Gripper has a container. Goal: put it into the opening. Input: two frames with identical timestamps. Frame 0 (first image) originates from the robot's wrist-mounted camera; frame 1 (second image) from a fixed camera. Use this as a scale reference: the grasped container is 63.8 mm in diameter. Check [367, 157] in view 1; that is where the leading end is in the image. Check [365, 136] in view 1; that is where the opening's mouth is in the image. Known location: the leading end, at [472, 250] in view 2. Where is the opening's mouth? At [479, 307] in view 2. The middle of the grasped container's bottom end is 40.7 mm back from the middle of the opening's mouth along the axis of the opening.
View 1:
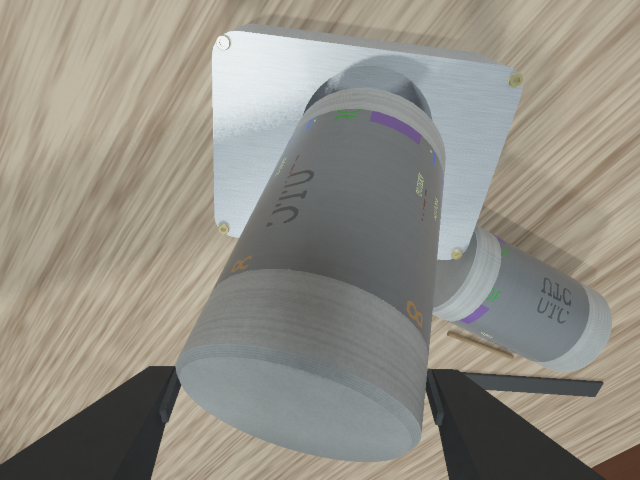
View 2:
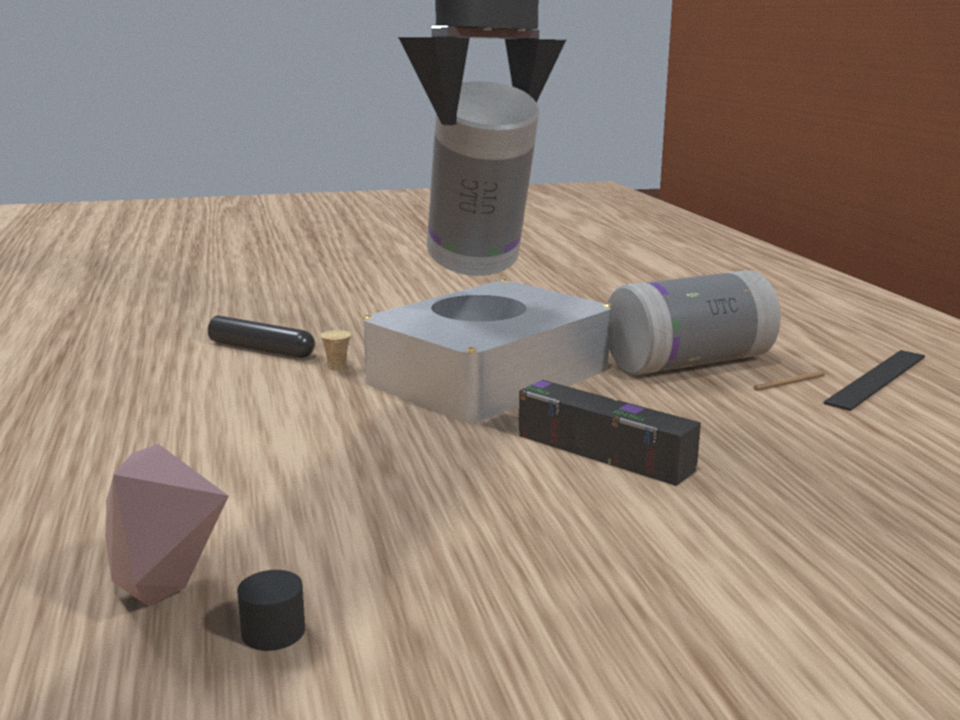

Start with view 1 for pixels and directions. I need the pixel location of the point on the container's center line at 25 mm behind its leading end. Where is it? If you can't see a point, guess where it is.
[355, 196]
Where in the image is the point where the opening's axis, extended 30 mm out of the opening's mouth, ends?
[370, 157]
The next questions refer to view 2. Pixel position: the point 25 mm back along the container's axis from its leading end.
[475, 219]
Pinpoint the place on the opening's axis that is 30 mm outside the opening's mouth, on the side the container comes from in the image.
[479, 265]
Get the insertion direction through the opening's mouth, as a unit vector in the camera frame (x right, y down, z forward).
[0.00, 0.94, 0.33]
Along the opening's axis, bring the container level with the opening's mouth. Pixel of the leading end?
[472, 307]
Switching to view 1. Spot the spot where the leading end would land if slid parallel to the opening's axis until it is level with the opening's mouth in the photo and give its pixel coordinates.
[360, 129]
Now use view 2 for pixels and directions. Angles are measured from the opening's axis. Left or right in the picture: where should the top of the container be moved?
Left
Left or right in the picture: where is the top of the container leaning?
Right
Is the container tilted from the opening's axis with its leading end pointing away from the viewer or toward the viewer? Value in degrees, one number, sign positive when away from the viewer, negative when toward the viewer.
+21
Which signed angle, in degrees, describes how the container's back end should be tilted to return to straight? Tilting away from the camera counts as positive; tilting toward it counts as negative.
+21°
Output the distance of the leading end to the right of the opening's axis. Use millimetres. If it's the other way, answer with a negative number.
-4.6
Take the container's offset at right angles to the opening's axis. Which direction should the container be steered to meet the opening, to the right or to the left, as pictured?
It should be steered to the right.
